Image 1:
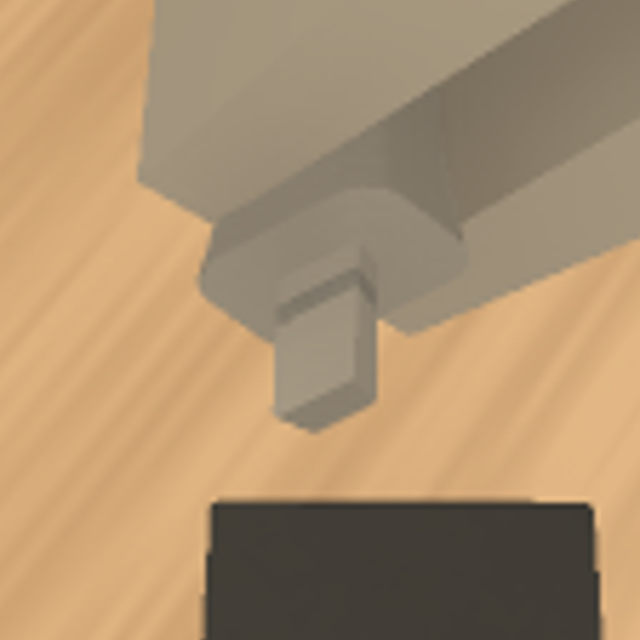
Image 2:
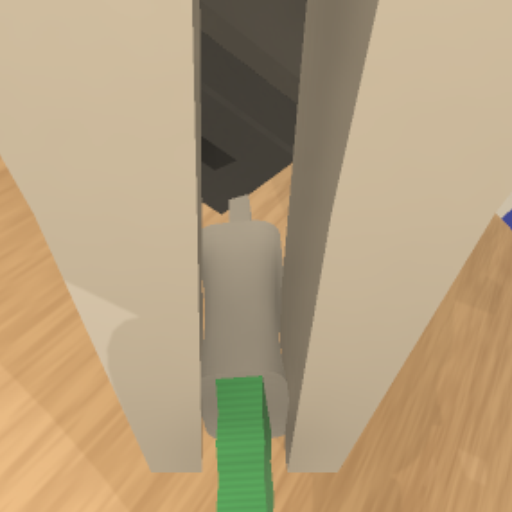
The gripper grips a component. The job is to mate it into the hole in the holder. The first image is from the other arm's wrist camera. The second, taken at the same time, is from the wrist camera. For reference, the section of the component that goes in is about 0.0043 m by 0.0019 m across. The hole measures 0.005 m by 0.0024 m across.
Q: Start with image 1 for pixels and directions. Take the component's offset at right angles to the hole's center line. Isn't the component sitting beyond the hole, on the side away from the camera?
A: No
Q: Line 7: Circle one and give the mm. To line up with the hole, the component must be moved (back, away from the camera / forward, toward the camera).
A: Back, away from the camera, 1.2 mm
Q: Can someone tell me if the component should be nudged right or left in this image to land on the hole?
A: It should be nudged right.
